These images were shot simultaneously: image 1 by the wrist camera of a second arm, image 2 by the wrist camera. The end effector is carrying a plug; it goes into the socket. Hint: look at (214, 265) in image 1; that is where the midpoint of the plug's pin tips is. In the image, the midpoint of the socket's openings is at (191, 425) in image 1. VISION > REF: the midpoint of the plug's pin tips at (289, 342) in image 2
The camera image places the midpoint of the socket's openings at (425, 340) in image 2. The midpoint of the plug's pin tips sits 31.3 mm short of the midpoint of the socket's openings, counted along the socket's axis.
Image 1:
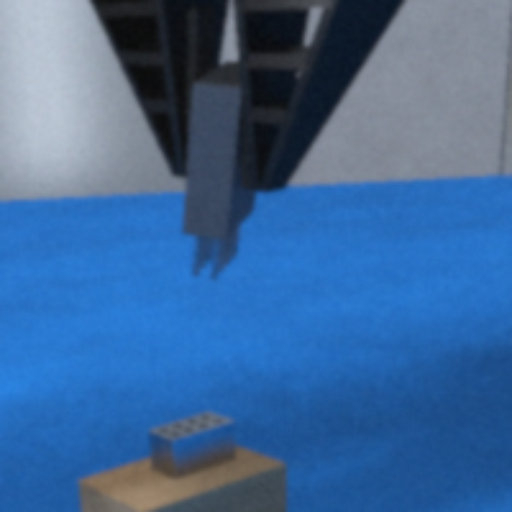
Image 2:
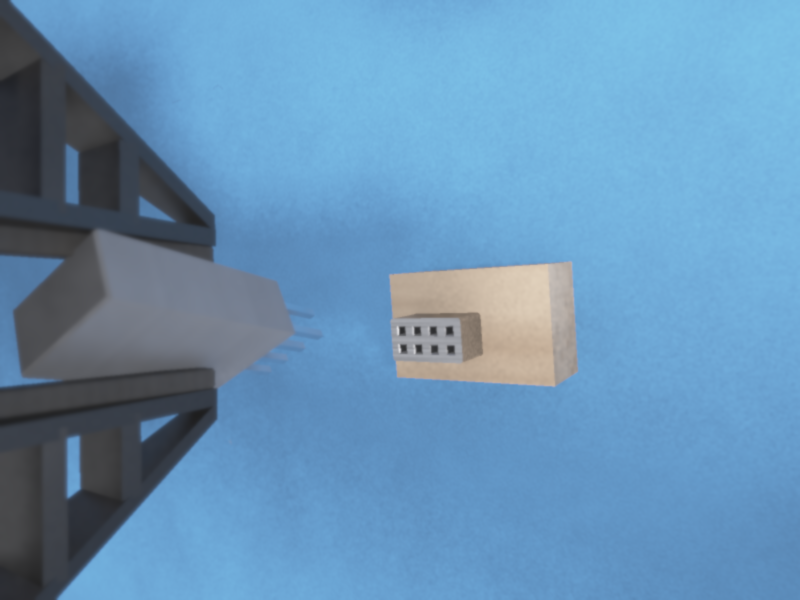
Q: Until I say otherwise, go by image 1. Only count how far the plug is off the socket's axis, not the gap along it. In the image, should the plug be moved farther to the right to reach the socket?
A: No

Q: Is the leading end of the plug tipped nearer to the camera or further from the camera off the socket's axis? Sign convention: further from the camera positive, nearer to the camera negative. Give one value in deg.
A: 14

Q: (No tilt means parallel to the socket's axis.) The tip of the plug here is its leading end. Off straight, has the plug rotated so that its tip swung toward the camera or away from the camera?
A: Away from the camera

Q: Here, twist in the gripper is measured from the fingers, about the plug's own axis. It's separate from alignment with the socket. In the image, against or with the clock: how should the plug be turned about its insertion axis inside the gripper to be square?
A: with the clock

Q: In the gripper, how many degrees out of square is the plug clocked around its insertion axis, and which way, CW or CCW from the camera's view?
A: 31° CCW

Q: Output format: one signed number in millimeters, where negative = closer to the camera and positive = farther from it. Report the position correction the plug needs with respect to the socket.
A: 1.0

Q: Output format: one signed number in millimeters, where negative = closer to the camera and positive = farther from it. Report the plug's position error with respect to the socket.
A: -1.0

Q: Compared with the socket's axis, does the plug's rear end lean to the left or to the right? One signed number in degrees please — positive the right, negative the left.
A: 7

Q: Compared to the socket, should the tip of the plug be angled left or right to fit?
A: Right.

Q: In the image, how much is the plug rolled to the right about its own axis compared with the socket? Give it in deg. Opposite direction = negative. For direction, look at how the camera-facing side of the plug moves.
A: 31
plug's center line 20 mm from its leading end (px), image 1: (225, 156)
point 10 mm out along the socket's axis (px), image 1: (189, 377)
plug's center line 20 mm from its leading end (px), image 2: (174, 323)
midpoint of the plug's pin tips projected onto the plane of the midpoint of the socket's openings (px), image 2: (407, 317)
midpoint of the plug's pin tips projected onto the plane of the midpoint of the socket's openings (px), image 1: (220, 425)
